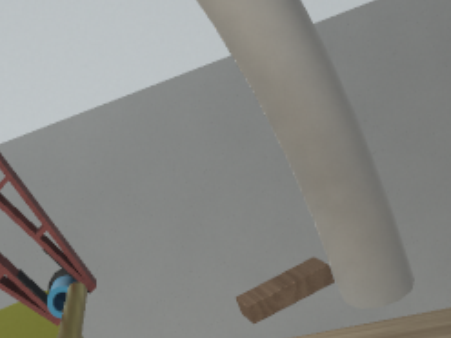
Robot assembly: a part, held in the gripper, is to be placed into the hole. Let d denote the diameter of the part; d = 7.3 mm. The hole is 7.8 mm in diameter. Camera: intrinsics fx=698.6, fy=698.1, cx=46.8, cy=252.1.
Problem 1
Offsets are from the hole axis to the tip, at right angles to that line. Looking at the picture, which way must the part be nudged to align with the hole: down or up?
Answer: Down
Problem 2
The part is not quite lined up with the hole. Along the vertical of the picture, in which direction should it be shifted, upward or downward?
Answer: Downward
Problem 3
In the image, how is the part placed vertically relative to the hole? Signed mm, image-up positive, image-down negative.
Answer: +5.0 mm
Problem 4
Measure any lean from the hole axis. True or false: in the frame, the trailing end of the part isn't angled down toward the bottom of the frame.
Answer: False
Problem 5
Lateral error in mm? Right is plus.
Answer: 5.2 mm
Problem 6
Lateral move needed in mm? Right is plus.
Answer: -5.2 mm
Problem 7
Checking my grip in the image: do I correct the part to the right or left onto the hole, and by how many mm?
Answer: Left, 5.2 mm
